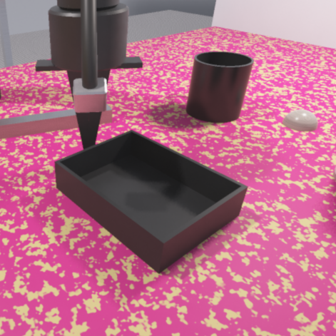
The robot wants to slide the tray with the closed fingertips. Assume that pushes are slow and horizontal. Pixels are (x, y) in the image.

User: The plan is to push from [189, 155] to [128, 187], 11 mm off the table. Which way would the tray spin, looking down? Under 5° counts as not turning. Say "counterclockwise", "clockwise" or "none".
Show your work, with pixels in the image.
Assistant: In the image, it goes mostly left.
The center of mass is at [142, 192].
The push's line passes above the center of mass.
Pushing left, above the center of mass, turns it counterclockwise.
Answer: counterclockwise
